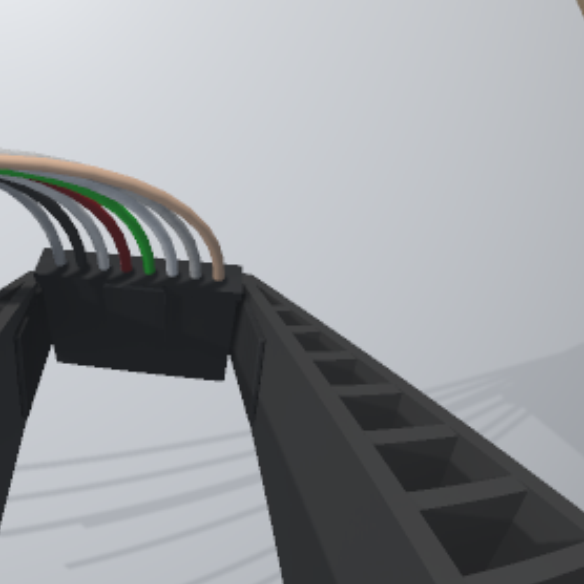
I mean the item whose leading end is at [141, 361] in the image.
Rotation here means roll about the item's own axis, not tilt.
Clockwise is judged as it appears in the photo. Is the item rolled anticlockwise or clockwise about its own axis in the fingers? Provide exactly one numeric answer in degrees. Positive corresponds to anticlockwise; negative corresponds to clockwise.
-9
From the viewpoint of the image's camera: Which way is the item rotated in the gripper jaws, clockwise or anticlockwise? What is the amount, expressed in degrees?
clockwise, 9 degrees
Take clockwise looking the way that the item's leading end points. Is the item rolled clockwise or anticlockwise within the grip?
clockwise
